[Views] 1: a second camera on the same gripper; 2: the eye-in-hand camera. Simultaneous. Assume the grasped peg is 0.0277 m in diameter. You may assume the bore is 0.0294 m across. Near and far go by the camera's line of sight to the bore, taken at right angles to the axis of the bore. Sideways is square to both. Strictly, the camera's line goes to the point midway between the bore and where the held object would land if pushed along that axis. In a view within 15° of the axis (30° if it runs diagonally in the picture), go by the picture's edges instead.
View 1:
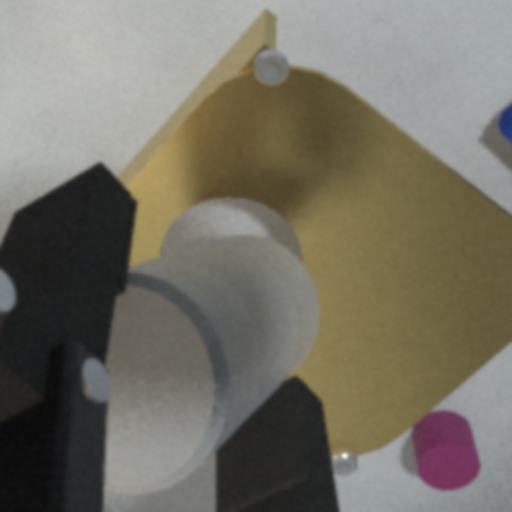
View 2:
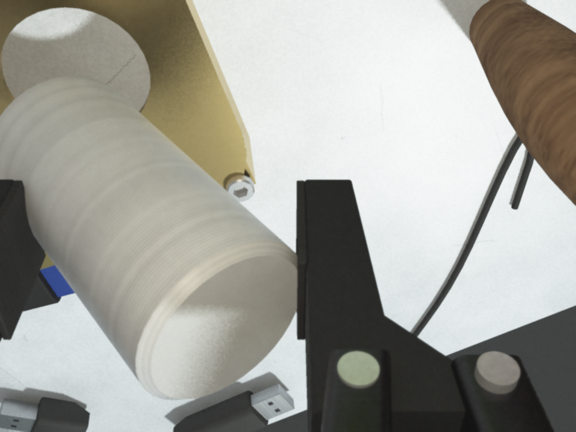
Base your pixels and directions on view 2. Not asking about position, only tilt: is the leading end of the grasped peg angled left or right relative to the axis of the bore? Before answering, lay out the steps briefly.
Leading end at (62, 142)
50 mm back along its center line: (207, 303)
If it were straight, that would be at (7, 354)
The difference has a component of 182.0 px right
At about 7.45 px/mm, that's 182.0 / 7.45 = 24.4 mm
Its back end leans asin(24.4 / 50) = 29° that way, so its leading end points left
=> left
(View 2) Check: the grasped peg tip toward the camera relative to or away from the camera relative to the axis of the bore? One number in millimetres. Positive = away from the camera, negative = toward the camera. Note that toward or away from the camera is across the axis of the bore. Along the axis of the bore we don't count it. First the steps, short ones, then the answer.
View 2: leading end at (62, 142), bore at (76, 77)
View 1: leading end at (249, 308), bore at (231, 259)
Let g be the gap along the axis, d the offset away from view 2's camera, and s the offset to the right in view 2
s ≈ 0.3 mm
In view 2 it looks 12.3 mm out along the axis: 0.49 g + 0.87 d = 12.3
In view 1 it looks 8.7 mm out along the axis: 0.57 g - 0.21 d - 0.79 s = 8.7
Solving: g = 17.3 mm, d = 4.4 mm
=> 4.4
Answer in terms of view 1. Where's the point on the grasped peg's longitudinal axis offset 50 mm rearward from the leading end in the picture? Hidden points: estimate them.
(141, 372)
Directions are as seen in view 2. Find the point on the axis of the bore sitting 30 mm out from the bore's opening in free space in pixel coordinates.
(54, 162)
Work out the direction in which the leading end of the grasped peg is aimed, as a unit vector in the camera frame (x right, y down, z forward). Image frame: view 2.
[-0.62, -0.53, 0.58]
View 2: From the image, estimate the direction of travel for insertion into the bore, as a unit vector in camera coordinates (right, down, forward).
[-0.12, -0.63, 0.76]
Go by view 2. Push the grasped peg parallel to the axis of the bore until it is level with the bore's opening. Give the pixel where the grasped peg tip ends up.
(73, 96)
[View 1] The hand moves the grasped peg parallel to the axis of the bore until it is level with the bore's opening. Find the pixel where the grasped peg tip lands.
(251, 255)
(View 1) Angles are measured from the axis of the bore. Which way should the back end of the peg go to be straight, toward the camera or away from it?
Away from the camera, by 27°.
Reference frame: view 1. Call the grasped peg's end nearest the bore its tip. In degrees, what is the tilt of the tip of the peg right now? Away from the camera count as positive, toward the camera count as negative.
+27°
